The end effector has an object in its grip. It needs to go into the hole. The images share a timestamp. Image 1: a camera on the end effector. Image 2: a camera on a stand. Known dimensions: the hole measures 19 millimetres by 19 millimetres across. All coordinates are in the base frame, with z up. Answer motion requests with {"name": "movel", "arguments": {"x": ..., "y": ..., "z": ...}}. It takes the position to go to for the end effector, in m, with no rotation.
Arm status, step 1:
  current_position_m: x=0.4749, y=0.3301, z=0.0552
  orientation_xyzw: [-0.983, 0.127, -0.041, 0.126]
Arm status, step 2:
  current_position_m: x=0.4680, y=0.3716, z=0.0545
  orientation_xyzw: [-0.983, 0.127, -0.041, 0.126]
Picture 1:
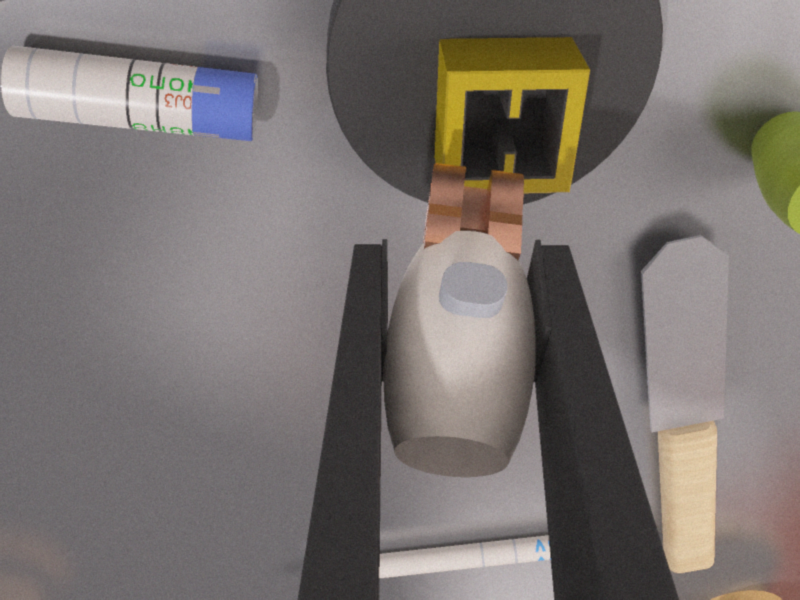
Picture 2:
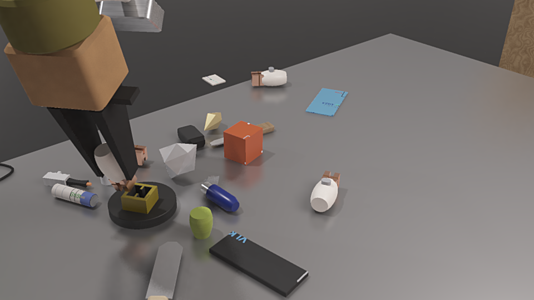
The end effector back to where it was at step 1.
{"name": "movel", "arguments": {"x": 0.4749, "y": 0.3301, "z": 0.0552}}
